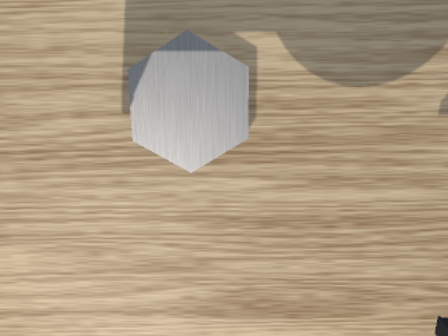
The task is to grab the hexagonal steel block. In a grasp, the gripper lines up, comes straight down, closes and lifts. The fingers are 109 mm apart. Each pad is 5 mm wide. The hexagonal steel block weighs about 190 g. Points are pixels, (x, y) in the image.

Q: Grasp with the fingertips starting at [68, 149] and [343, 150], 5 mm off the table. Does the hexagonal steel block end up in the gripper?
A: No.
